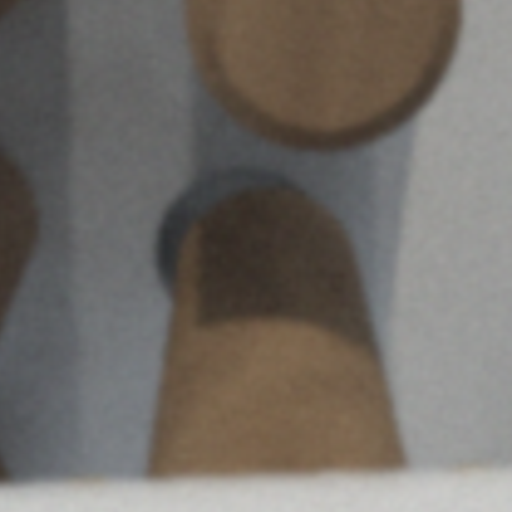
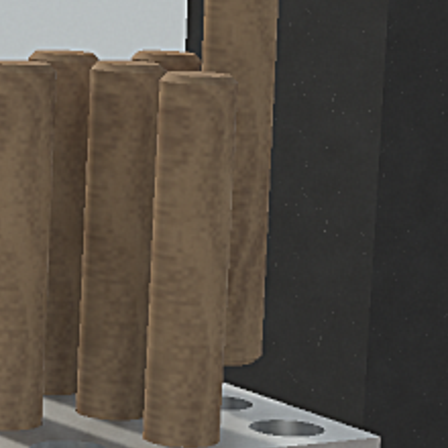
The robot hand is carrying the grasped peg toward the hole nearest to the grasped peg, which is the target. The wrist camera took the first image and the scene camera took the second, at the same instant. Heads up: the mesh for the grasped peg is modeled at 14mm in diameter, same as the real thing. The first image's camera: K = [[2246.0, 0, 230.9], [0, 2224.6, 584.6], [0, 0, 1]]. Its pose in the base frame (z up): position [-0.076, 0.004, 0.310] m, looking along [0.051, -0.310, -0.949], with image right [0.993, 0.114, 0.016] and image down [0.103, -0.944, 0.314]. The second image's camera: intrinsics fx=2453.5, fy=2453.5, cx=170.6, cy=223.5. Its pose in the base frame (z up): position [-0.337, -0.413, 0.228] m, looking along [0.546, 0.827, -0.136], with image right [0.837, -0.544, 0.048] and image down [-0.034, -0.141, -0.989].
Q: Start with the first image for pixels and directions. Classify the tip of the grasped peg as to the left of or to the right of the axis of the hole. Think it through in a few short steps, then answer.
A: Leading end at x=267, y=273, hole at x=242, y=253
Gap along the axis ≈ 8.6 mm
Pushed straight in, it lands at x=264, y=255
Its miss has a component of 21.6 px to the right
Scale that way ≈ 12.33 px/mm
Offset = 21.6 / 12.33 = 1.8 mm
=> Right
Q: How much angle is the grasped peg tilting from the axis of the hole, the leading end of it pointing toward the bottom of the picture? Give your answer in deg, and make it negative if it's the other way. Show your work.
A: Leading end at x=267, y=273
50 mm back along its center line: x=275, y=445
If it were straight, that would be at x=295, y=432
The difference has a component of 12.5 px toward the bottom of the picture
At about 17.03 px/mm, that's 12.5 / 17.03 = 0.7 mm
Its rear end leans asin(0.7 / 50) = 1° that way, so its leading end points toward the top of the picture
=> -1
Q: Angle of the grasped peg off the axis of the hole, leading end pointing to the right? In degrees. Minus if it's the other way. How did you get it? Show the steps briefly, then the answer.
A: Leading end at x=267, y=273
50 mm back along its center line: x=275, y=445
If it were straight, that would be at x=295, y=432
The difference has a component of 19.9 px to the left
At about 17.72 px/mm, that's 19.9 / 17.72 = 1.1 mm
Its rear end leans asin(1.1 / 50) = 1° that way, so its leading end points to the right
=> 1
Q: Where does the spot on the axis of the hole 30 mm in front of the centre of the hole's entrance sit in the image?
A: x=251, y=328
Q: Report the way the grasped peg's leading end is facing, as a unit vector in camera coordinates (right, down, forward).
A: [0.01, -0.33, 0.94]
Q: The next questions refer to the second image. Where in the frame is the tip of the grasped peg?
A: x=225, y=359
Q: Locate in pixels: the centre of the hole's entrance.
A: x=216, y=402
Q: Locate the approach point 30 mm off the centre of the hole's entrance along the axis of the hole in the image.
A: x=223, y=251
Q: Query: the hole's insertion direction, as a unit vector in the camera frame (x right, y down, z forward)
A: [-0.05, 0.99, 0.14]
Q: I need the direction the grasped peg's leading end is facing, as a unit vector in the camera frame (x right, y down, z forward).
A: [-0.04, 0.99, 0.16]
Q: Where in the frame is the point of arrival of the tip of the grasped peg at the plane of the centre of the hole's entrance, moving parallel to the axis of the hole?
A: x=223, y=402
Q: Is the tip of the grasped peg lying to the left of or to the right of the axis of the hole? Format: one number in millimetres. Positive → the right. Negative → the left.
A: 1.4
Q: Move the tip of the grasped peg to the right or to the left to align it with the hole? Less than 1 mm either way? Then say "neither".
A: Left
